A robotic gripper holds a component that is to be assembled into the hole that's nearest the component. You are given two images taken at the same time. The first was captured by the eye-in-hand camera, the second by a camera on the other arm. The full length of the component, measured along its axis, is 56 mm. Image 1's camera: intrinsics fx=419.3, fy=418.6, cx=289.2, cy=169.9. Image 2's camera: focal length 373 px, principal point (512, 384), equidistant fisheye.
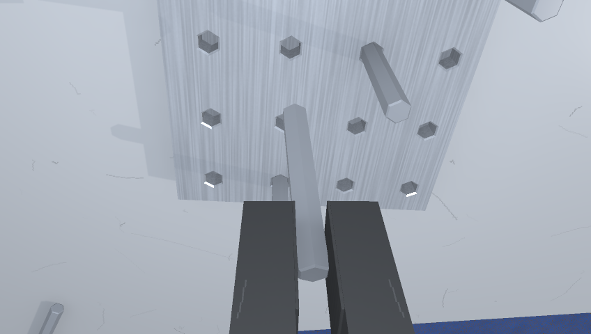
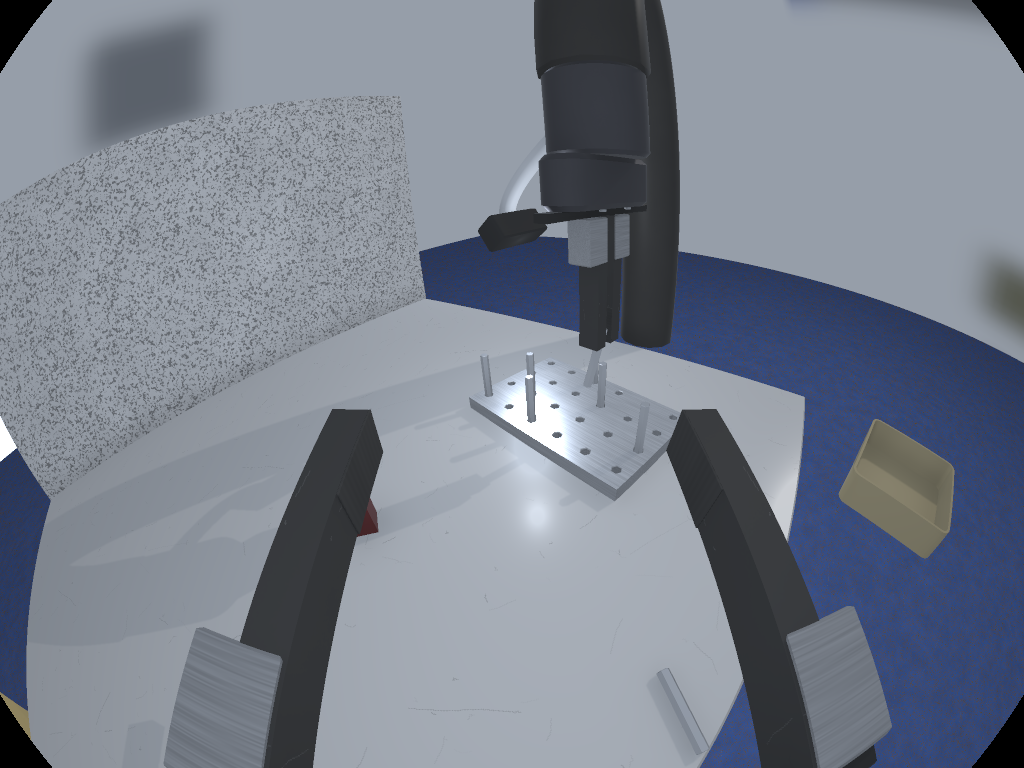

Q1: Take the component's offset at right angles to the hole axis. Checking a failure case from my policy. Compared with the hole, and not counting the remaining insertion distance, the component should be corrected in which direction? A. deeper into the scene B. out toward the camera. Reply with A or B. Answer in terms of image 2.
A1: A

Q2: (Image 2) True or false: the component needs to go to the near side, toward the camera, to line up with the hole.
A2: False

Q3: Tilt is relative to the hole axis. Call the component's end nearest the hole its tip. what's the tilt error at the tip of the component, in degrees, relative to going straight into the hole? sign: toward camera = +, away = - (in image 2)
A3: -4°

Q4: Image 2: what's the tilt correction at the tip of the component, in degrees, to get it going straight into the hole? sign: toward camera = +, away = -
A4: +4°

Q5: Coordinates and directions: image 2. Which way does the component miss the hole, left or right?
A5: right

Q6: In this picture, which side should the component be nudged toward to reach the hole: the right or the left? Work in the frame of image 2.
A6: It should be nudged toward the left.

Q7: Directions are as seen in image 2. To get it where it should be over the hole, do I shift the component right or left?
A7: left

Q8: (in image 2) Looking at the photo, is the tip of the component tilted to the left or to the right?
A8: To the left.

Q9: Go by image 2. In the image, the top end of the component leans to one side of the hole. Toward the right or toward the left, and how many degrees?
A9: Toward the right, 12°
